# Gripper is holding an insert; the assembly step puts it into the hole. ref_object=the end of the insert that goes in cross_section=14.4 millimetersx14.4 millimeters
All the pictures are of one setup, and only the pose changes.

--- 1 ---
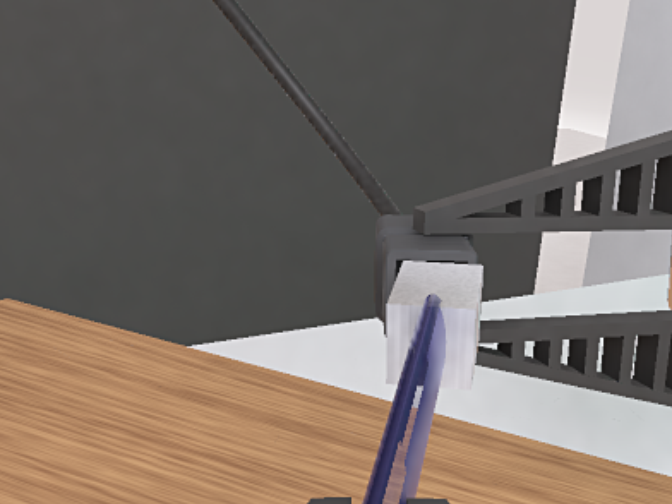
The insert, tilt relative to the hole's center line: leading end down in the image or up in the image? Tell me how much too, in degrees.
up, 9°
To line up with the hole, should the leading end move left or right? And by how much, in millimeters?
left, 0.7 mm
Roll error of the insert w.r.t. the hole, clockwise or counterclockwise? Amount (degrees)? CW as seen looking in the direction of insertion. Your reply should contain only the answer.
0°
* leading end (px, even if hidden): (442, 299)

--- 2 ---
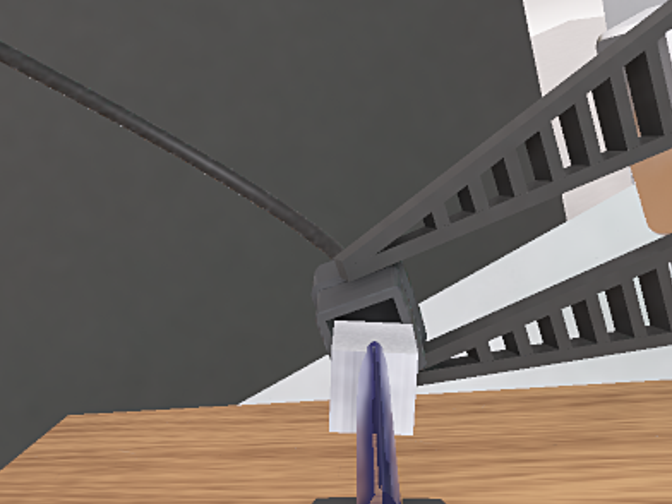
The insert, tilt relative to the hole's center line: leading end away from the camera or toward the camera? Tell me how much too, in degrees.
away, 1°
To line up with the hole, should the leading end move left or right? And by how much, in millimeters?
right, 0.2 mm
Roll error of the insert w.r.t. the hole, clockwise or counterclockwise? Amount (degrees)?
clockwise, 22°
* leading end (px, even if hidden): (371, 358)

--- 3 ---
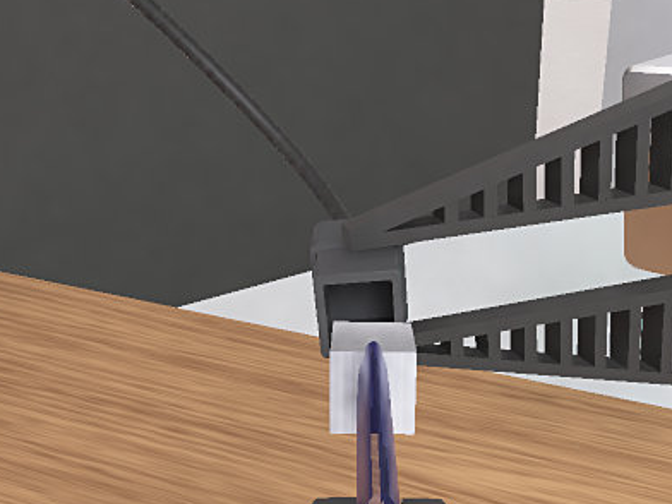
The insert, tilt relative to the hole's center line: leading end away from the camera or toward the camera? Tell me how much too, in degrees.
away, 6°
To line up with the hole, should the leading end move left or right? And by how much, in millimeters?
left, 2.0 mm
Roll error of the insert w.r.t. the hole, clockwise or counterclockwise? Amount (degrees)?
clockwise, 5°
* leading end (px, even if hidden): (371, 358)

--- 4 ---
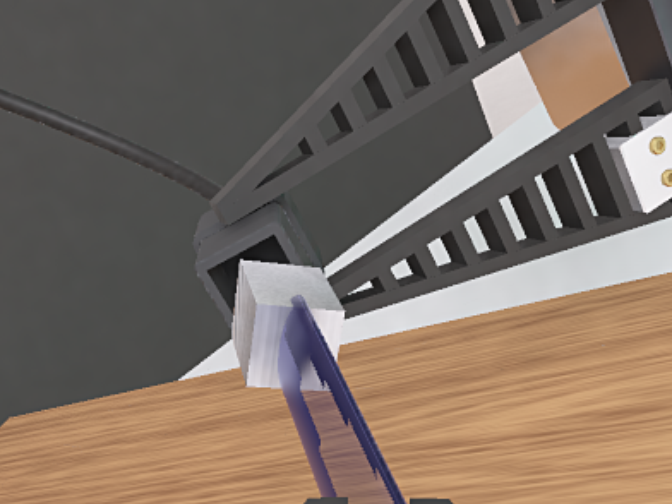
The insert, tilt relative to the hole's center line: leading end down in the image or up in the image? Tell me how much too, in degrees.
up, 6°
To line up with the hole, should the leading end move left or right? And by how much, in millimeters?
left, 2.7 mm
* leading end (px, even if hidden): (274, 300)

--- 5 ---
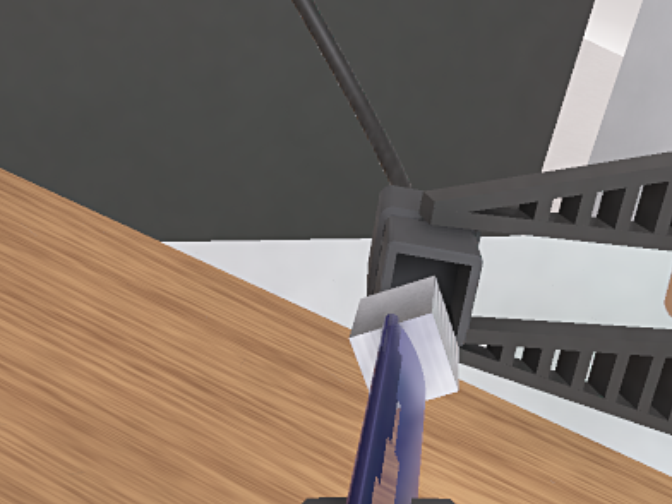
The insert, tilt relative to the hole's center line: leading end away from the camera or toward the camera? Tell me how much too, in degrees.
away, 1°
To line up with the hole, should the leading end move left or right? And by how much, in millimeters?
right, 3.8 mm
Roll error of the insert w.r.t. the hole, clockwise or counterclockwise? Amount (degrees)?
counterclockwise, 29°
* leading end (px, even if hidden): (410, 321)

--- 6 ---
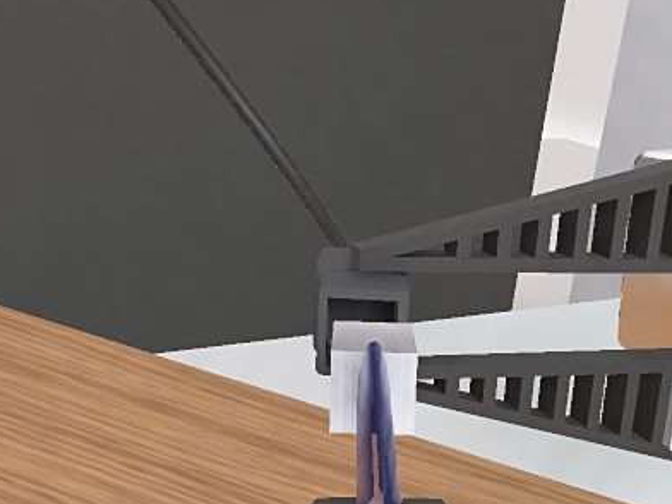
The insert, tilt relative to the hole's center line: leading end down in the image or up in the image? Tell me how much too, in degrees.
0°
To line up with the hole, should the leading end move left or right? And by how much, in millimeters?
left, 1.9 mm
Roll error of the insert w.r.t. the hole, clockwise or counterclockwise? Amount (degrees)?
counterclockwise, 1°
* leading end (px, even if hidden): (371, 358)

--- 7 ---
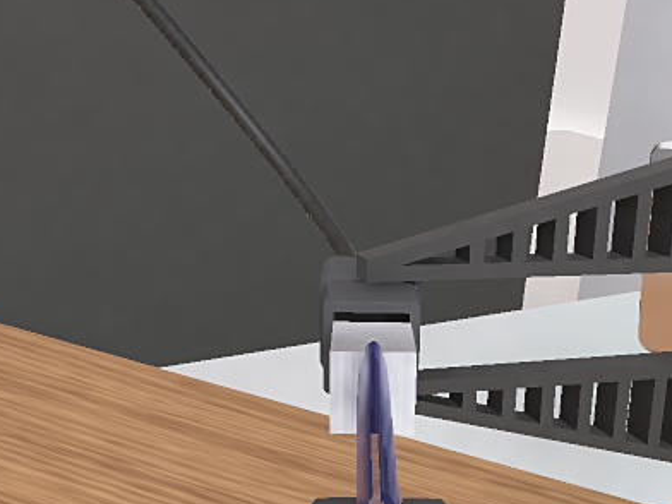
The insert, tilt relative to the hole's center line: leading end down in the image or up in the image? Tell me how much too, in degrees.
0°
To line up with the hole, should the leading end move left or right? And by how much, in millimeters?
0.0 mm
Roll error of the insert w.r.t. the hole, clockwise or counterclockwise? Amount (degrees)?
0°
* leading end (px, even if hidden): (371, 358)

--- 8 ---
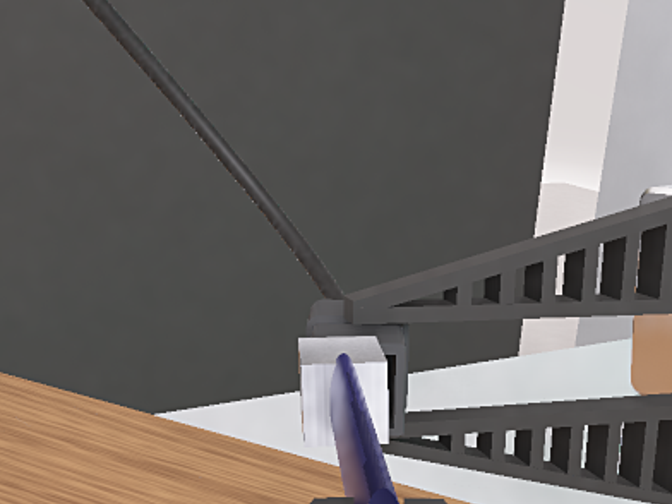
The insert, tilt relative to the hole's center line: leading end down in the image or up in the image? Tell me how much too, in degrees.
up, 1°
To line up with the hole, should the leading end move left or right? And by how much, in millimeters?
right, 3.7 mm
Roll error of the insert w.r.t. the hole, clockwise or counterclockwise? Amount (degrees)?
counterclockwise, 2°
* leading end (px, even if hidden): (337, 373)
